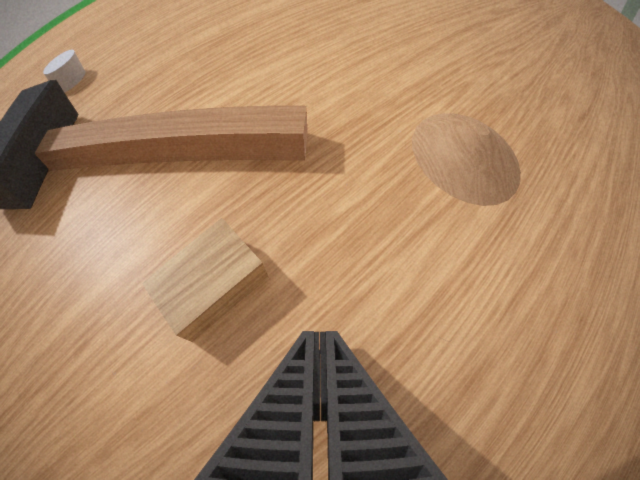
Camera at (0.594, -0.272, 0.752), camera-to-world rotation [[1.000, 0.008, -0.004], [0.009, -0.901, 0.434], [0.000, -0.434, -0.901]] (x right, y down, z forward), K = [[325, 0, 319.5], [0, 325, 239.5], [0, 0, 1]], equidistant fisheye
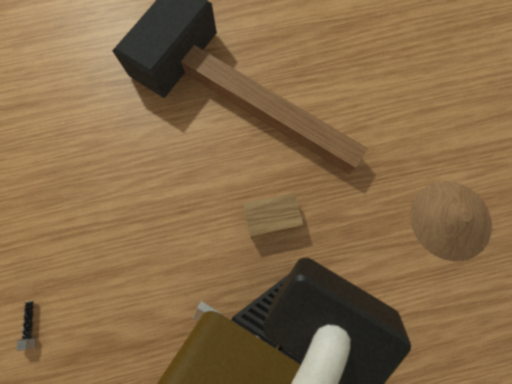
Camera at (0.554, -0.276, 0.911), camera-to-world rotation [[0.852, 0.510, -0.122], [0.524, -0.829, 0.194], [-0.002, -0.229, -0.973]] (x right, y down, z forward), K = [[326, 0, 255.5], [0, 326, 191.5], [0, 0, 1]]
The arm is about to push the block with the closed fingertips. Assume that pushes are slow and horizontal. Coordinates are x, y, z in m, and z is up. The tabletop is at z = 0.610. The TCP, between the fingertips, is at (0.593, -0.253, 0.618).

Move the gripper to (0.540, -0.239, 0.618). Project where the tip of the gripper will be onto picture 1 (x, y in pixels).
(199, 303)

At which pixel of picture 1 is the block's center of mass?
(205, 280)

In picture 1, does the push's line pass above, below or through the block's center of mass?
Below it

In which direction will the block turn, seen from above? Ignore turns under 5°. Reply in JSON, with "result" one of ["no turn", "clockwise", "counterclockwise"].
{"result": "clockwise"}
